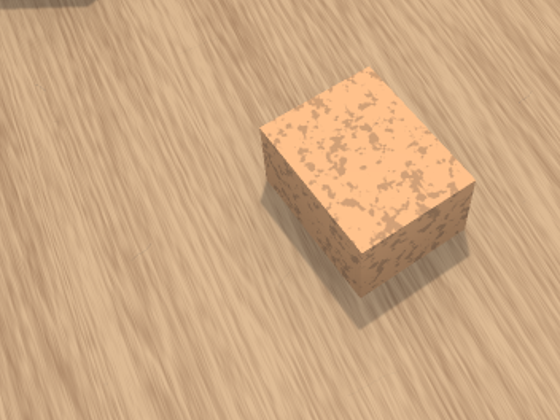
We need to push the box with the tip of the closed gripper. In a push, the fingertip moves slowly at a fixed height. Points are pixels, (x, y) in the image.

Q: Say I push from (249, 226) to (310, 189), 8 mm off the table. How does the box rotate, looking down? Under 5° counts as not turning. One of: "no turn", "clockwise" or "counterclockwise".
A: clockwise
